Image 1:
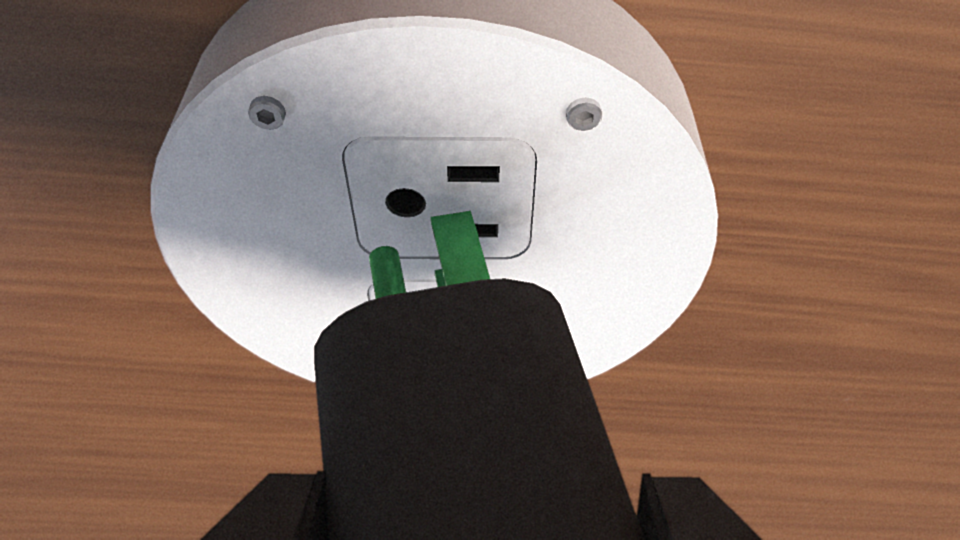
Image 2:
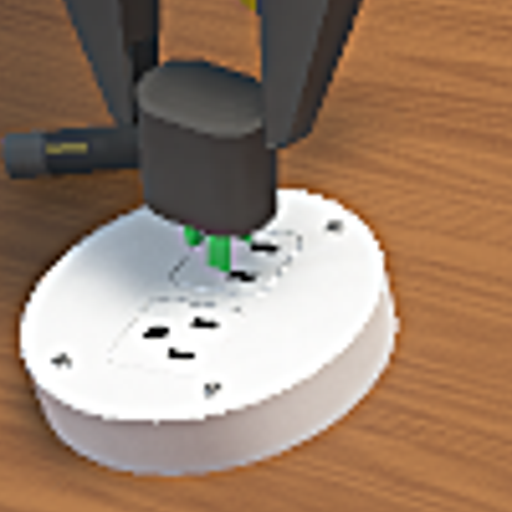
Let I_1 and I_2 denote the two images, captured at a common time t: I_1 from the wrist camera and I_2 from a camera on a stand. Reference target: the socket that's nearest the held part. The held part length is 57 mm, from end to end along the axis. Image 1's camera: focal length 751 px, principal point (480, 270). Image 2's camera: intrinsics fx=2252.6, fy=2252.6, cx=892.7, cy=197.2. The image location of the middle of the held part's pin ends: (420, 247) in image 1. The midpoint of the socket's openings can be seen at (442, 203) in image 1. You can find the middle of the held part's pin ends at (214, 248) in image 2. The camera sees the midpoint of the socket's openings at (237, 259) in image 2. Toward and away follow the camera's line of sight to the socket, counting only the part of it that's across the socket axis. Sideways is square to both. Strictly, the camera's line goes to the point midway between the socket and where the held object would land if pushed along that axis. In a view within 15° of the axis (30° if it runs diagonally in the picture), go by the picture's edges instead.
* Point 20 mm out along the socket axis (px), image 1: (436, 300)
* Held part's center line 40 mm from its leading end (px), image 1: (470, 478)
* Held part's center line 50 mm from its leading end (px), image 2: (207, 112)
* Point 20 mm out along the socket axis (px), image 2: (220, 203)
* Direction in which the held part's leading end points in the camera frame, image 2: [-0.17, 0.73, 0.67]
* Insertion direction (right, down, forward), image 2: [0.04, 0.78, 0.62]
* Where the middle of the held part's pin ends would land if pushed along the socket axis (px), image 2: (219, 265)
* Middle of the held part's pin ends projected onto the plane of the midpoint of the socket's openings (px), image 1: (422, 219)

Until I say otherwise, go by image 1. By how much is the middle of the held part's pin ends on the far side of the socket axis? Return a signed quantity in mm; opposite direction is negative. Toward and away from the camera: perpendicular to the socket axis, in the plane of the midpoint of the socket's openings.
4.1

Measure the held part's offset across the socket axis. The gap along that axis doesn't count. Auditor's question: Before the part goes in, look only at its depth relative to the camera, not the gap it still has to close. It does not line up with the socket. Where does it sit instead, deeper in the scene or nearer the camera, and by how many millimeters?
Deeper in the scene, 4.1 mm

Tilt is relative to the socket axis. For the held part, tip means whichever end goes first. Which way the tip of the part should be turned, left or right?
It should be turned to the right.
